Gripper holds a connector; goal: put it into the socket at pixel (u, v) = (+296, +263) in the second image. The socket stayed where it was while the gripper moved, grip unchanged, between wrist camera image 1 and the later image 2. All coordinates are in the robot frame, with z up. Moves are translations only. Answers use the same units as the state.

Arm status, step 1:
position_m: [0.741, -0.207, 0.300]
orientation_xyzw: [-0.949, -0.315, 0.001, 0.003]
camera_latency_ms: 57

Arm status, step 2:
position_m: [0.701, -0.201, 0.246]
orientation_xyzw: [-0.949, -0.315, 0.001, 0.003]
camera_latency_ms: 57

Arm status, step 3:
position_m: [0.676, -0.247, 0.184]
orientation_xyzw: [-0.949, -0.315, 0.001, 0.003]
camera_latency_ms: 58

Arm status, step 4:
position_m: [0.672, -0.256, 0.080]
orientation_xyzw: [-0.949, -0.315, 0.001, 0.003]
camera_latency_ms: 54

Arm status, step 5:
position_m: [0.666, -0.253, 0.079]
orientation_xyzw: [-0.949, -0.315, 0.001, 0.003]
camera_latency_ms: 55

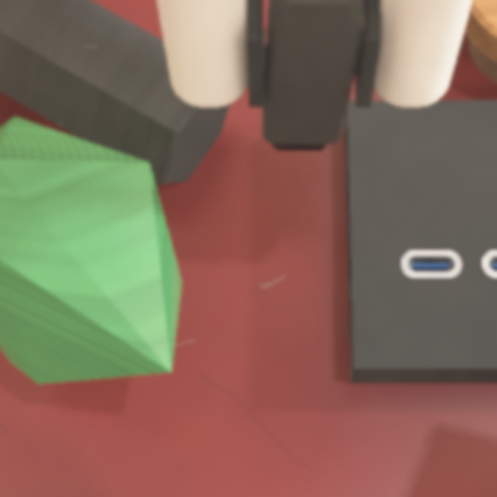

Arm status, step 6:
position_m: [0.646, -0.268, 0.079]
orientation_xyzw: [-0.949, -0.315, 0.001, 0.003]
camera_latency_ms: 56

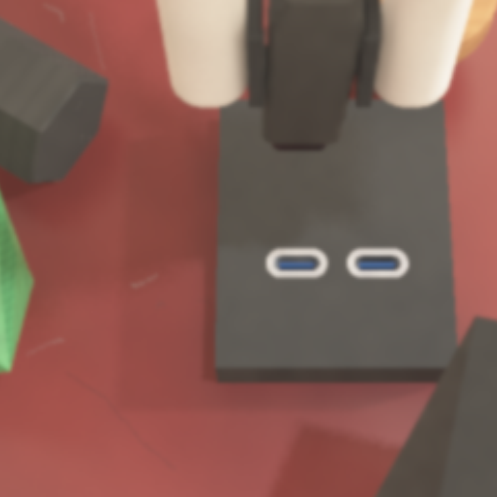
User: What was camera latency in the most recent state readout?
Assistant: 56 ms

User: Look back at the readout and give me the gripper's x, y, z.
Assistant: [0.646, -0.268, 0.079]

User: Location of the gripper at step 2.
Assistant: [0.701, -0.201, 0.246]
